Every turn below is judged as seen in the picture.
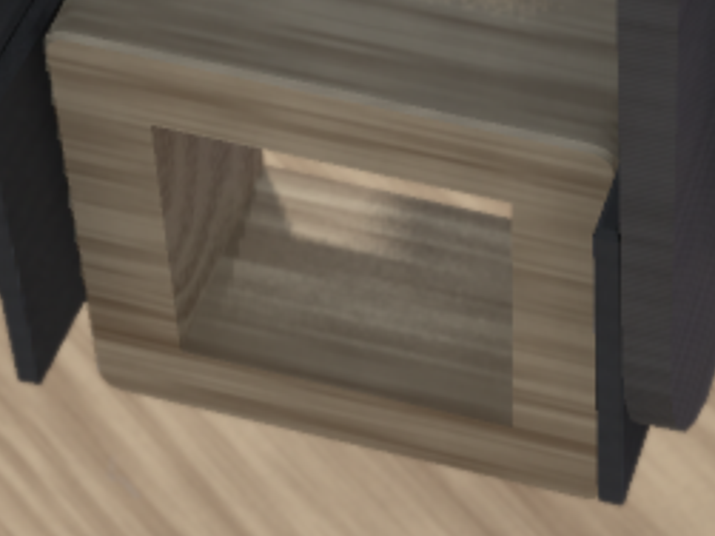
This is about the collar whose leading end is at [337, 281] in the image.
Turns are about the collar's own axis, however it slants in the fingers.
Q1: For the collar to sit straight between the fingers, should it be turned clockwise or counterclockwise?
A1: counterclockwise

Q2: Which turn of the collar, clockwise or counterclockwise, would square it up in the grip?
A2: counterclockwise
